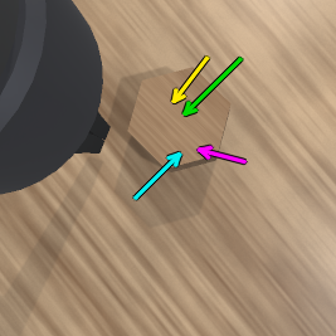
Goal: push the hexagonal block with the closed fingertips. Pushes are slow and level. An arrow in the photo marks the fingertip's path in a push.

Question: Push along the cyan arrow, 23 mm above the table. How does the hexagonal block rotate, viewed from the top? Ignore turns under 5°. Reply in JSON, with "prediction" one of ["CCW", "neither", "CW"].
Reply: {"prediction": "CCW"}
